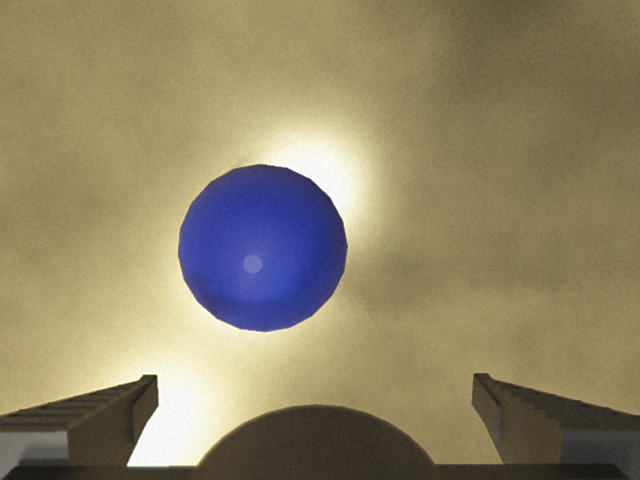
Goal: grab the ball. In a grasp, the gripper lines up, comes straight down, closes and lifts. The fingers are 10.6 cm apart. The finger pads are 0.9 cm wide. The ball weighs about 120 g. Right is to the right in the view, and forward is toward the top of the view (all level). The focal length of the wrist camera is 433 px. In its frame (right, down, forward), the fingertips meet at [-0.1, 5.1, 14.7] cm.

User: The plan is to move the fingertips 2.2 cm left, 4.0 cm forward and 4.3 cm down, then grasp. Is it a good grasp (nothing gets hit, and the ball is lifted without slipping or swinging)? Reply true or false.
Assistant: true

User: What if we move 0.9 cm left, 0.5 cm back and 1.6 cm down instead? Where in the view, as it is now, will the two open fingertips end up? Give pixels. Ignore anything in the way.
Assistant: [150, 383] and [432, 382]

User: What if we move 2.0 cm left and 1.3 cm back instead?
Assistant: [101, 426] and [411, 425]

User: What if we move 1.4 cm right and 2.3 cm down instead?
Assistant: [215, 361] and [486, 360]

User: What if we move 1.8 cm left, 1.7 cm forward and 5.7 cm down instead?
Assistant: [163, 295] and [391, 295]
